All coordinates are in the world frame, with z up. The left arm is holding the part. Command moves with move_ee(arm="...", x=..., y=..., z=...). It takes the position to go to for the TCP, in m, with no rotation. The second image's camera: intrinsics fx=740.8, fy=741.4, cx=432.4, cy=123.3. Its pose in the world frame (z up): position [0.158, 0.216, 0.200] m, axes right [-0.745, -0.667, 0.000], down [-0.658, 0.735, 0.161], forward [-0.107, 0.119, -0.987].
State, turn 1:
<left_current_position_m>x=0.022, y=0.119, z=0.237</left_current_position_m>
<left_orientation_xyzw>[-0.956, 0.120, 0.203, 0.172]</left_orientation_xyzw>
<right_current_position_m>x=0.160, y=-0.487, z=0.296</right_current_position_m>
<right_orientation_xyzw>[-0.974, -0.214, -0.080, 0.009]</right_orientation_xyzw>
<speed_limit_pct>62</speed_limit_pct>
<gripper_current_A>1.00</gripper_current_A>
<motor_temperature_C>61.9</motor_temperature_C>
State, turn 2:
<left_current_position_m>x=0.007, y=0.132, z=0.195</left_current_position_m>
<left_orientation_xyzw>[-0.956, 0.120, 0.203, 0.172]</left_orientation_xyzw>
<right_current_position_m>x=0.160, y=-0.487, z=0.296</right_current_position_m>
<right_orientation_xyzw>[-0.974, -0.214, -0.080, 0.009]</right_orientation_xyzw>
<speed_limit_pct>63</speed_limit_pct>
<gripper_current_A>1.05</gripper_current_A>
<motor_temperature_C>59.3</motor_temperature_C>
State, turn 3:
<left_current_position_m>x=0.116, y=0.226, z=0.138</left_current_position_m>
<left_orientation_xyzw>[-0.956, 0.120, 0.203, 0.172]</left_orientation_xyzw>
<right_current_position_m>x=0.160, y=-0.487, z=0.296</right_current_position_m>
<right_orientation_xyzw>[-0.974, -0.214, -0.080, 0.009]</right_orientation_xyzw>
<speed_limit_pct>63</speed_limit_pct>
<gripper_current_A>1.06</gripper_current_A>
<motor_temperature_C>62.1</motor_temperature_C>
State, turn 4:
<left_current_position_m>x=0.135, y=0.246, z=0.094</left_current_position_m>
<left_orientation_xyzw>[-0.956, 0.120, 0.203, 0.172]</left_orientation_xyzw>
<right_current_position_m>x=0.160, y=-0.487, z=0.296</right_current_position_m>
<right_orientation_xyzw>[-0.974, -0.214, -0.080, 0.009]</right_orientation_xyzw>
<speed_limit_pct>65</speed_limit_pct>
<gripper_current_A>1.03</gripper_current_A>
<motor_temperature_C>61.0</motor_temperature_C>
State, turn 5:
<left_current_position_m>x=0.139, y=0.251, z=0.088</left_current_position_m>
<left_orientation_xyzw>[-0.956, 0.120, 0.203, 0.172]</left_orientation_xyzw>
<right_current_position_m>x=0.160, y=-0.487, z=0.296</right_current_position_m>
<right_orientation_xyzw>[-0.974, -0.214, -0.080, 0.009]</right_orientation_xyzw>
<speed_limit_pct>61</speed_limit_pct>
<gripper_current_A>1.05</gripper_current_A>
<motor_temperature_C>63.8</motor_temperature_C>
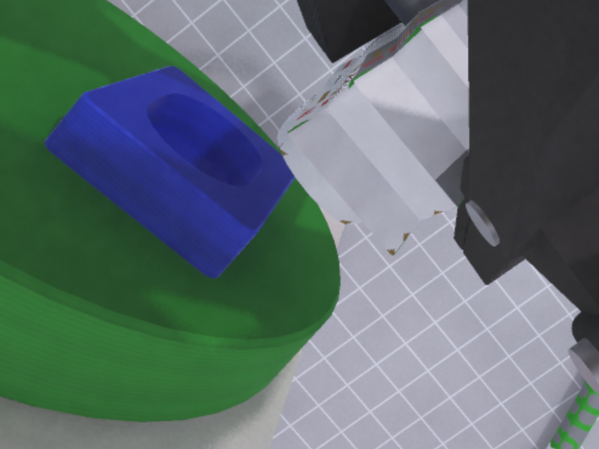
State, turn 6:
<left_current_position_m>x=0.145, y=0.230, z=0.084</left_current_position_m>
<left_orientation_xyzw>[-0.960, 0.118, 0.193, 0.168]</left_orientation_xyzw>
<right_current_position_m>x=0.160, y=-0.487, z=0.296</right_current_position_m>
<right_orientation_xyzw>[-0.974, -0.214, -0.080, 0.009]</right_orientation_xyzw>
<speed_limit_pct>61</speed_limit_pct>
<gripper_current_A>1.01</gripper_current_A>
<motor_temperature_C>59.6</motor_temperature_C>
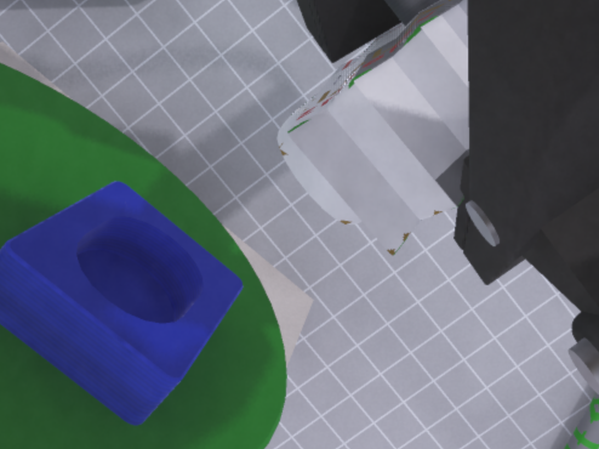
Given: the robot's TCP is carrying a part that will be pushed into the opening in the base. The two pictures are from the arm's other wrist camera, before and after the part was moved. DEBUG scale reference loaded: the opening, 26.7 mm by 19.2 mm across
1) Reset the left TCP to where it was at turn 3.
move_ee(arm="left", x=0.116, y=0.226, z=0.138)
